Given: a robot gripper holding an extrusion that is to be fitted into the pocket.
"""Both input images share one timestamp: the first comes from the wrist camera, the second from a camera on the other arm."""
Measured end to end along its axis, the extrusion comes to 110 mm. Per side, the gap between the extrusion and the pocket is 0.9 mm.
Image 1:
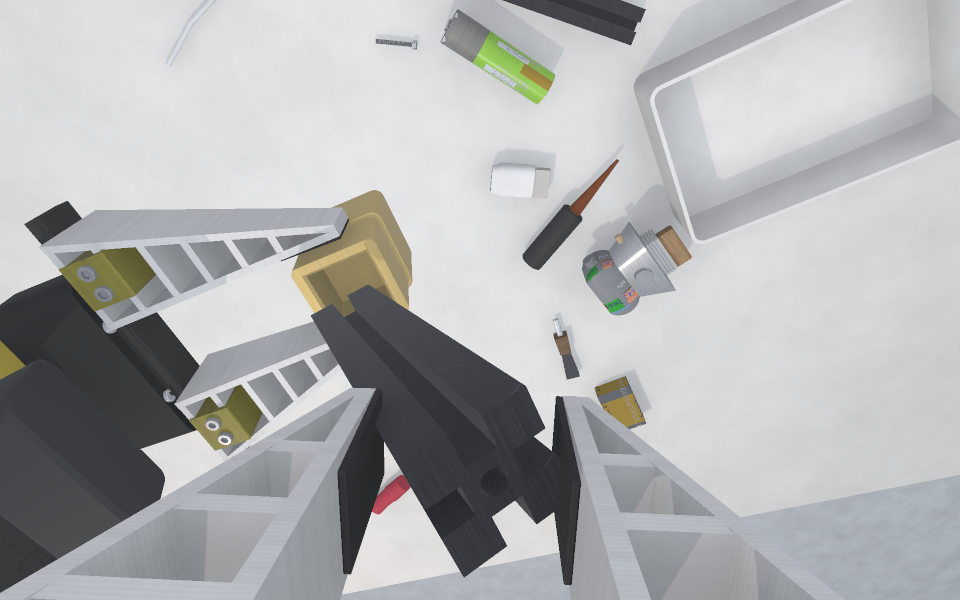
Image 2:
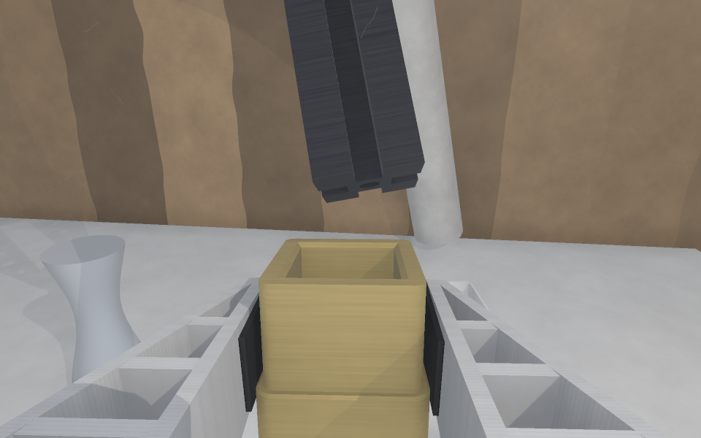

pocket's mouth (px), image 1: [351, 292]
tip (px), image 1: [354, 326]
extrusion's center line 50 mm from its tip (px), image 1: [392, 368]
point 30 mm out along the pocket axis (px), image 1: [343, 339]
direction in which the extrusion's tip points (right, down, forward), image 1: [-0.38, -0.15, 0.91]
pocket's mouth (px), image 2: [345, 257]
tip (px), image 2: [369, 185]
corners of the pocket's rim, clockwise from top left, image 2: [301, 243], [394, 243], [402, 277], [283, 275]
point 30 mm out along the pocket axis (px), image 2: [344, 109]
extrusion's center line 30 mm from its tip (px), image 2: [344, 48]
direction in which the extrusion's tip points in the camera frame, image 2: [0.17, 0.97, -0.15]
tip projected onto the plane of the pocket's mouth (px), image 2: [369, 258]
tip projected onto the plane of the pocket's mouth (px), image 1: [358, 303]
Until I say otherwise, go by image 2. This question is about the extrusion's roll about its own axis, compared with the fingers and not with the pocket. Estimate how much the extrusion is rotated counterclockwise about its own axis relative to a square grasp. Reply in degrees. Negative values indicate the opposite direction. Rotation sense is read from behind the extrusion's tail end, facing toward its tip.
28
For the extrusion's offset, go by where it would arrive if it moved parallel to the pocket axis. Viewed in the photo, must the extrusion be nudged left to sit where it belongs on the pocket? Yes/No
Yes
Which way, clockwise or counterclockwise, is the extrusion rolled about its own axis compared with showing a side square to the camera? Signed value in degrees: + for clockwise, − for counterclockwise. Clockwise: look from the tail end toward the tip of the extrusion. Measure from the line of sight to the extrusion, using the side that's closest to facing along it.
-1
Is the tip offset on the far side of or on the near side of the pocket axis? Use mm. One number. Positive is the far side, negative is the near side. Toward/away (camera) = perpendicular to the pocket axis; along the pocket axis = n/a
0
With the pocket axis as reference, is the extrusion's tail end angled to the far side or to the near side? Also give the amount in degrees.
far side, 21°
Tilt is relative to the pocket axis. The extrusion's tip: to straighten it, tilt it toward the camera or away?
Away, by 21°.
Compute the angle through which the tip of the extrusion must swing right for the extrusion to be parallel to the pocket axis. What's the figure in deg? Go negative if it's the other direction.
-10
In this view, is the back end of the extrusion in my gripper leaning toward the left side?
Yes
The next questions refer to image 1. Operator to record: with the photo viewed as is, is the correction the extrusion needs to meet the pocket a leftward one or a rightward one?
Leftward
